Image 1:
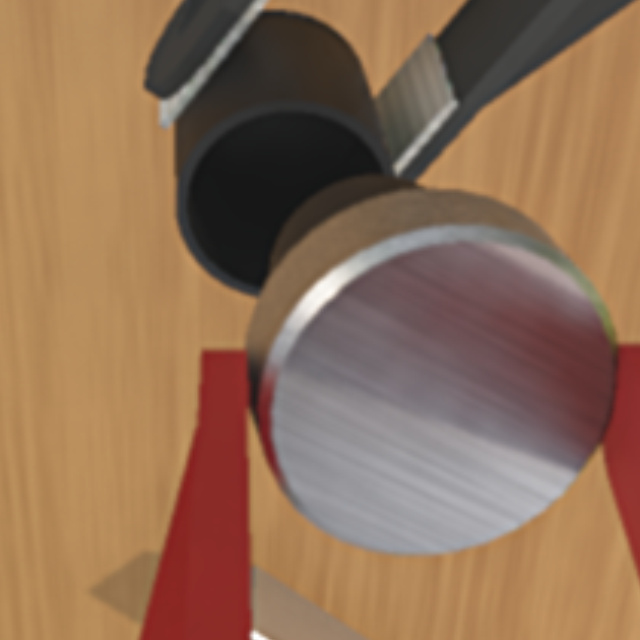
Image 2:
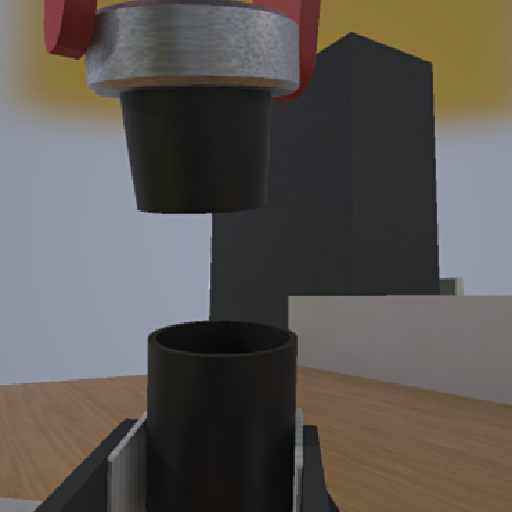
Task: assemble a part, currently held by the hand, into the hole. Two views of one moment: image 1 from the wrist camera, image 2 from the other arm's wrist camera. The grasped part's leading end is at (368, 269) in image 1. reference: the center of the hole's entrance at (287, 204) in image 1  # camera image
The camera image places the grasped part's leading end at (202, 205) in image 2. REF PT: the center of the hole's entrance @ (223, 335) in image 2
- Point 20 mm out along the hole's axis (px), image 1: (301, 291)
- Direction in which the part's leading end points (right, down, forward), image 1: [-0.18, -0.36, 0.92]
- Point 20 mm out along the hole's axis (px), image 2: (225, 223)
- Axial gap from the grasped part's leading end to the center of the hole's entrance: 23.2 mm
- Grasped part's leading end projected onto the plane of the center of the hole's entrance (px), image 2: (200, 346)
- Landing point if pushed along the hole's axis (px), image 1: (345, 169)

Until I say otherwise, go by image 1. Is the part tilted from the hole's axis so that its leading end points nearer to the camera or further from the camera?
Further

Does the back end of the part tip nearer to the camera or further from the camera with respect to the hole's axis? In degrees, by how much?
Nearer, 4 deg

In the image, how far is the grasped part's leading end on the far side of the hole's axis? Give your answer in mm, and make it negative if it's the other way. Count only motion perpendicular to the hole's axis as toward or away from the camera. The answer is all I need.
-2.9
